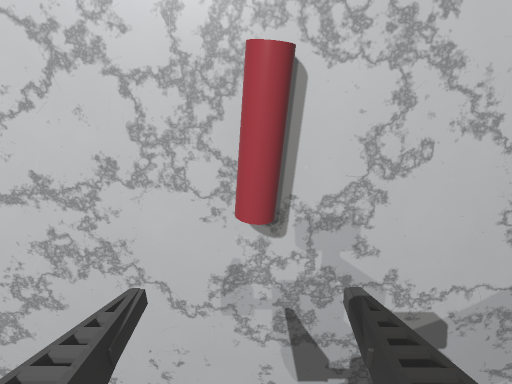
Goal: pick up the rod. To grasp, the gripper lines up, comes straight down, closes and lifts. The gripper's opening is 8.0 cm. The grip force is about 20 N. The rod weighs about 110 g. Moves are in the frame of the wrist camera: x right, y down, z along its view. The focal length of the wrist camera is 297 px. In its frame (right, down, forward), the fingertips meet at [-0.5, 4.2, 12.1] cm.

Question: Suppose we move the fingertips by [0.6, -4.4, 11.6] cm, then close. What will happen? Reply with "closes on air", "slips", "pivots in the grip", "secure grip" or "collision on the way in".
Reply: secure grip

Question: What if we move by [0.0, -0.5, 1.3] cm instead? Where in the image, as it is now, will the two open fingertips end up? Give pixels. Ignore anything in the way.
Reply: [157, 275] and [335, 274]
